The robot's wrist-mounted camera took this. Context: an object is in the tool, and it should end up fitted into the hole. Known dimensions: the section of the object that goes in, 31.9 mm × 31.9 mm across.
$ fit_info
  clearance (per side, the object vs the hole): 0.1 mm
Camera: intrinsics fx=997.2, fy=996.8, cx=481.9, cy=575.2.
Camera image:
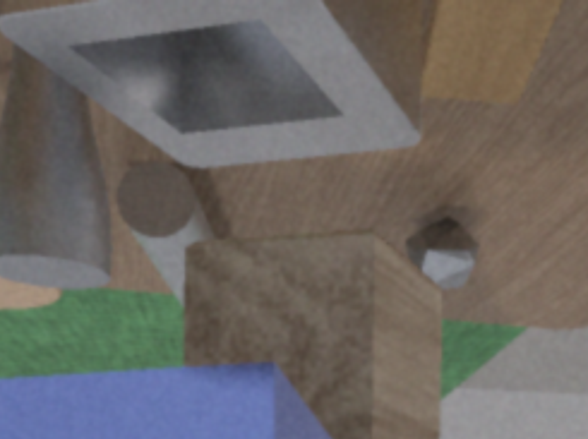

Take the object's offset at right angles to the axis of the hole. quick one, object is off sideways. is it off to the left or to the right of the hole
to the right
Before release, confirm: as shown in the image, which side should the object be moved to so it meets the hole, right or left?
Left
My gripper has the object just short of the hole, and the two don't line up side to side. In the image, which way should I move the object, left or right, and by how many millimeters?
Left, 17.3 mm
